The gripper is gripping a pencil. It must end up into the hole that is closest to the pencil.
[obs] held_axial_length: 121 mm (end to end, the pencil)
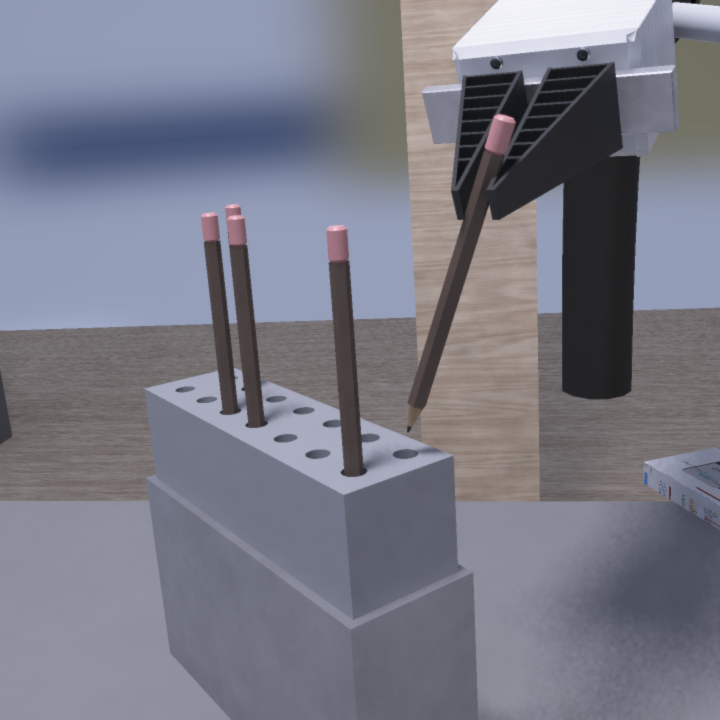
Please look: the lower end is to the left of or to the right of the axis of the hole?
right

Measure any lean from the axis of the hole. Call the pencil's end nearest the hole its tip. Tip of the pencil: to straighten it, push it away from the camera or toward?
Toward

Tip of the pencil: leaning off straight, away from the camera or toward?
Away

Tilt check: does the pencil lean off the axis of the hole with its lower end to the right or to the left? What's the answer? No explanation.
left

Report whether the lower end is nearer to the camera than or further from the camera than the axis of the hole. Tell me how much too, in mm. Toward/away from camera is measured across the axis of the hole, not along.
further, 0.4 mm

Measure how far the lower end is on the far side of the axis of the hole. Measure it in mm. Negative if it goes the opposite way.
+0.4

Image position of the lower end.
(407, 432)

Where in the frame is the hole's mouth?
(405, 453)

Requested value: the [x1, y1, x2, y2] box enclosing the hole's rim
[392, 449, 418, 458]

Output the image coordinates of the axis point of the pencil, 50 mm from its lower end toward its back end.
(444, 313)

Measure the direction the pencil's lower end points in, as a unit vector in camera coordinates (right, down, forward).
[-0.24, 0.88, 0.41]

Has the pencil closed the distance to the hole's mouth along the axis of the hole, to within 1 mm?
no

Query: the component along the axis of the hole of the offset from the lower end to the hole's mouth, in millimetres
8.7 mm

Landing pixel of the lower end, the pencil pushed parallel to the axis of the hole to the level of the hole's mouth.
(409, 453)

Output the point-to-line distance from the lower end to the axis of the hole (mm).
1.5 mm
